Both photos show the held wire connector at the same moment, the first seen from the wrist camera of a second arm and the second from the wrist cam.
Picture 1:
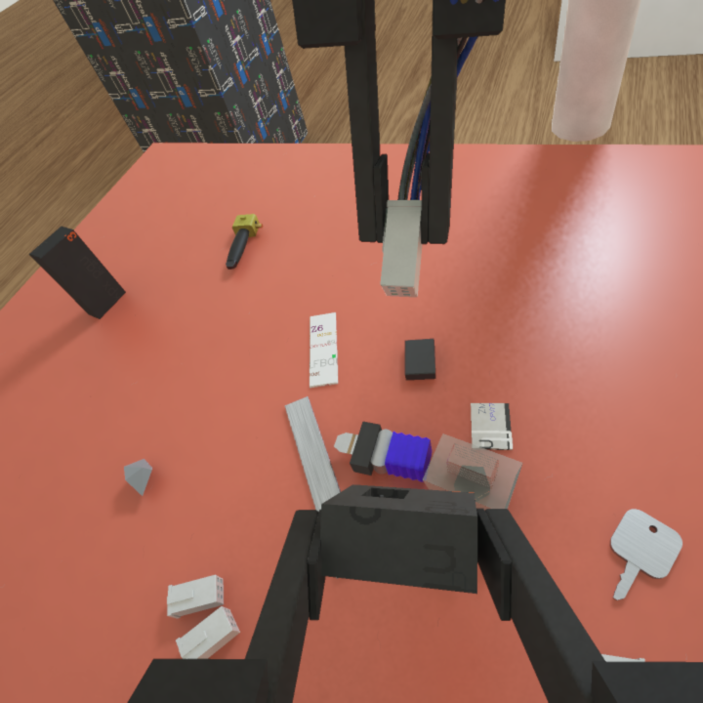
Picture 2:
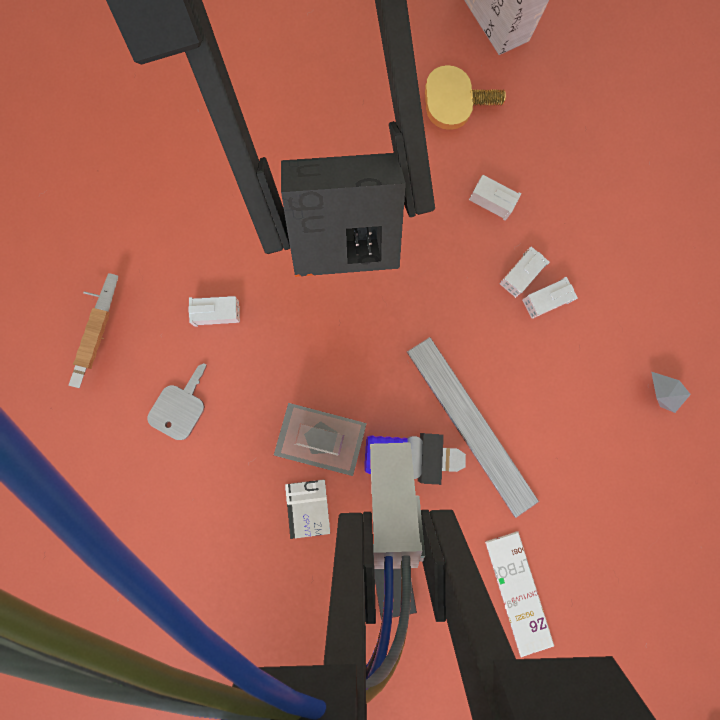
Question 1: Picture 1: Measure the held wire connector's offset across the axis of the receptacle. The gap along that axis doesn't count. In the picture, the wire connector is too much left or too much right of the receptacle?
Too much right
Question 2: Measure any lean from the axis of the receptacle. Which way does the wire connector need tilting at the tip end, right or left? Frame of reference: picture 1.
Right
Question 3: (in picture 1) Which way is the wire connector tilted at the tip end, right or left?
Left
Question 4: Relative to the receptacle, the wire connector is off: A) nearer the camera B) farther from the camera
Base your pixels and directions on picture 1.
B
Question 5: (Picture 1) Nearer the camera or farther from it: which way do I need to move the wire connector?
Nearer the camera.
